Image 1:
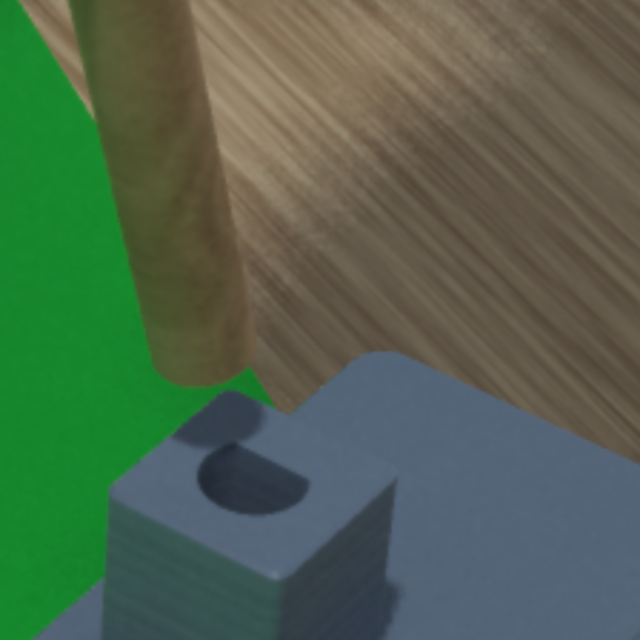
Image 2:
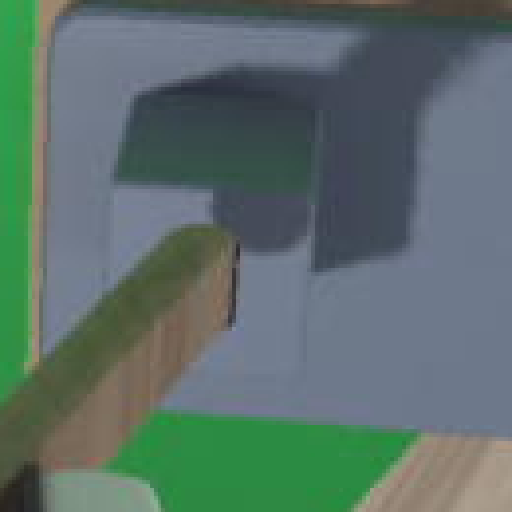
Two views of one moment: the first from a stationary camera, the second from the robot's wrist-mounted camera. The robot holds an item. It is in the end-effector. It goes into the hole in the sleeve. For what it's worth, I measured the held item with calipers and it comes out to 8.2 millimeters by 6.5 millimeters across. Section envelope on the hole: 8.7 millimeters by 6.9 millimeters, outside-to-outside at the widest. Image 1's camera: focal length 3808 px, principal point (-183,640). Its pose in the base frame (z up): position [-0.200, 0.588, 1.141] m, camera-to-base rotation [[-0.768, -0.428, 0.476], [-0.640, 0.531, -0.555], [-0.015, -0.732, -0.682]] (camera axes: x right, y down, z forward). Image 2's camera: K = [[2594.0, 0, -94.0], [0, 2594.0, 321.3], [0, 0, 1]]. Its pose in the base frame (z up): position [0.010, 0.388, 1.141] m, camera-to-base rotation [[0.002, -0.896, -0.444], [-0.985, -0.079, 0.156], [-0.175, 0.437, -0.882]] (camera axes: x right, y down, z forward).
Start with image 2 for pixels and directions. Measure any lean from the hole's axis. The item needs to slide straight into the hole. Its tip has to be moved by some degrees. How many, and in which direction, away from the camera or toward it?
4 degrees, toward the camera.
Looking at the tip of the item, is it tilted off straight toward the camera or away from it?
Away
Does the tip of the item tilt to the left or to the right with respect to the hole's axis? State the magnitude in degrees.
13° right
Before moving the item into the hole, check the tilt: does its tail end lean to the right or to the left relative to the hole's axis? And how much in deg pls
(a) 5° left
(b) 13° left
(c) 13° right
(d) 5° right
b
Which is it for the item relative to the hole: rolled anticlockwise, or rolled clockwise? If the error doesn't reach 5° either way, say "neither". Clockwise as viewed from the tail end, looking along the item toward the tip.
neither
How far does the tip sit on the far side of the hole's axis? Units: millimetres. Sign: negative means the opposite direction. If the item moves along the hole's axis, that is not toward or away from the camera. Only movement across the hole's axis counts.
-5.4
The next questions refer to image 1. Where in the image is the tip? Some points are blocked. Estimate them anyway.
(204,347)
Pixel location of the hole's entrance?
(253,478)
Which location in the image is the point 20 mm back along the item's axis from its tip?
(162,155)
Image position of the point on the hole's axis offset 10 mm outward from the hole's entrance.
(261,376)
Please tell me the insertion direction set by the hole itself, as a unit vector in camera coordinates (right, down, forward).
[0.02, 0.73, 0.68]
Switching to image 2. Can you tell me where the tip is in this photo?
(202,274)
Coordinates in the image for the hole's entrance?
(205,283)
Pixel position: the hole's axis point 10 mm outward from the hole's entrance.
(196,338)
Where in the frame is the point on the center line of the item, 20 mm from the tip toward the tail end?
(120,363)
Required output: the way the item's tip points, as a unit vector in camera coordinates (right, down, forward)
[0.39, -0.33, 0.86]
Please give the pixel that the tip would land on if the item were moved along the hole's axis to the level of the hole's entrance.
(211,222)
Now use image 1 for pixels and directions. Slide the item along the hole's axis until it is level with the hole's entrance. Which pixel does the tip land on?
(197,448)
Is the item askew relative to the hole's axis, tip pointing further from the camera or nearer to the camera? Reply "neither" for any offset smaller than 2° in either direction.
further
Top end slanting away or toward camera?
toward
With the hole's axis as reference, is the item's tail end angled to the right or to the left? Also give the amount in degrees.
11° left
